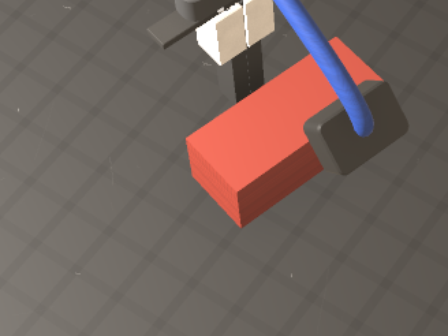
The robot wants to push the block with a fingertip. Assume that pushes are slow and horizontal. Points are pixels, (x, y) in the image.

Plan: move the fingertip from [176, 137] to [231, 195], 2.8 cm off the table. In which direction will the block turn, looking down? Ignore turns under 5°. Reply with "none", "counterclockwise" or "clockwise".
counterclockwise
